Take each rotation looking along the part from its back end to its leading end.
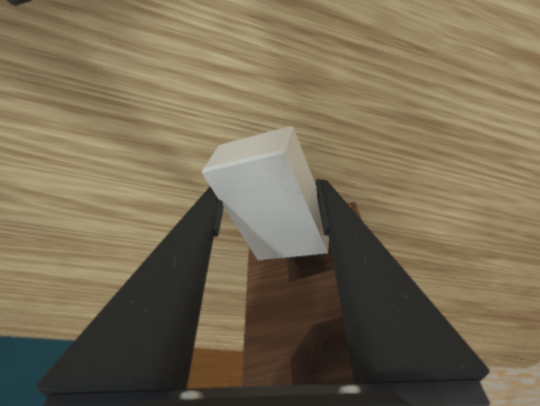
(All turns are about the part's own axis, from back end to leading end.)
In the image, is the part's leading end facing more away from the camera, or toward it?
away

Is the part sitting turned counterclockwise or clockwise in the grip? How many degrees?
clockwise, 13°
